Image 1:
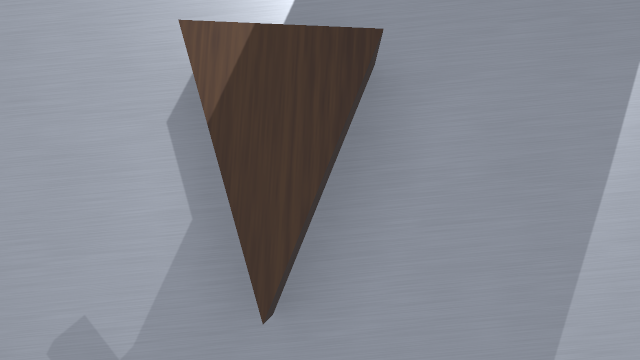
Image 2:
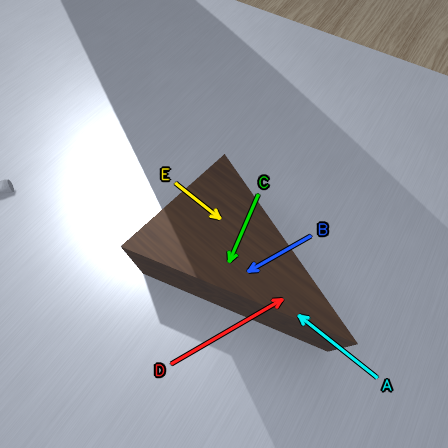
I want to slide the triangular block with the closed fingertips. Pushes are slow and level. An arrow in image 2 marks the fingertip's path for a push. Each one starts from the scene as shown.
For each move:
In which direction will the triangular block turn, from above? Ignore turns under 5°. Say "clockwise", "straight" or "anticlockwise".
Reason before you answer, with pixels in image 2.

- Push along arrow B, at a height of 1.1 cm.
Center of mass: (227, 254)
Path: (310, 236) to (249, 271)
Looking along the push, its line passes 1.2 cm left of the center of mass.
Pushing on the left turns it clockwise.
Answer: clockwise

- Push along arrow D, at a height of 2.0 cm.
Center of mass: (227, 254)
Path: (171, 363) to (281, 299)
Looking along the push, its line passes 3.6 cm right of the center of mass.
Pushing on the right turns it counterclockwise.
Answer: anticlockwise

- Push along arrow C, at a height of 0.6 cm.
Center of mass: (227, 254)
Path: (257, 195) to (229, 261)
The line of the push goes through the center of mass.
The fingertip meets that side 39° from head-on, so it slides along it, and the force ends up right of the center of mass.
That turns it counterclockwise.
Answer: anticlockwise
